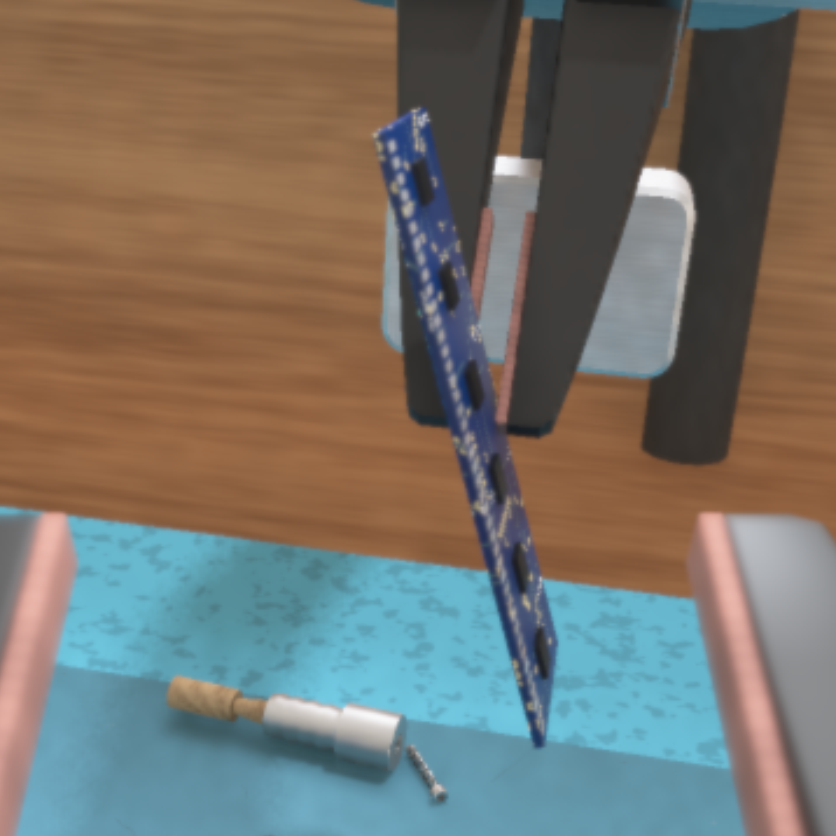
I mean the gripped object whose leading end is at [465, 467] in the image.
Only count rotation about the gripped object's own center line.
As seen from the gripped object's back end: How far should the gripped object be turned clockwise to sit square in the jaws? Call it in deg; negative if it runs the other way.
-19
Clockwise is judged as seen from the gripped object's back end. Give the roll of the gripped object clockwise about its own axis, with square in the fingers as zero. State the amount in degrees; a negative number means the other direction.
+19
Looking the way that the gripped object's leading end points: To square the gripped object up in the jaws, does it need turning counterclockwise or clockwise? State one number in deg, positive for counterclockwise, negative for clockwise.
+19
